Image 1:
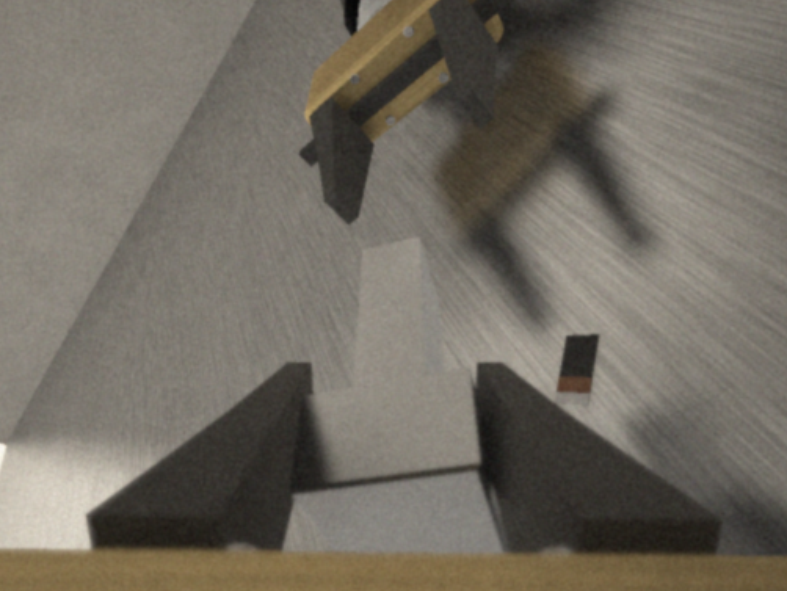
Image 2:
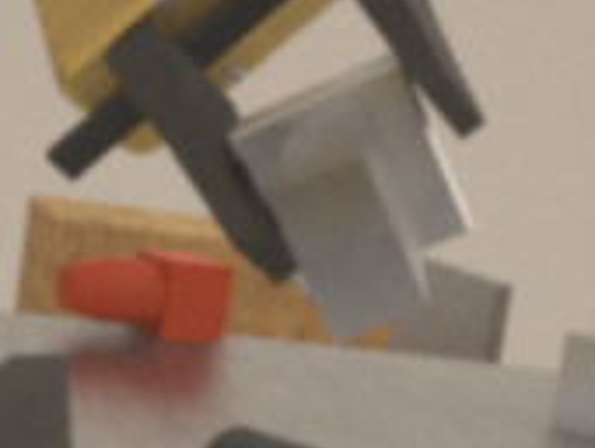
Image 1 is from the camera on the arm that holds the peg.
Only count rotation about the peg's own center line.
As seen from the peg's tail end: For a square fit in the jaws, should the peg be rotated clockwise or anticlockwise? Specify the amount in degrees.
15 degrees clockwise

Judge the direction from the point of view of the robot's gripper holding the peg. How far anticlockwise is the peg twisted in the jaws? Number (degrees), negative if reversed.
15

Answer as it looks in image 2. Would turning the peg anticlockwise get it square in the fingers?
Yes

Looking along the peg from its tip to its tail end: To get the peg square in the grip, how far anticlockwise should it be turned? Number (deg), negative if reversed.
15
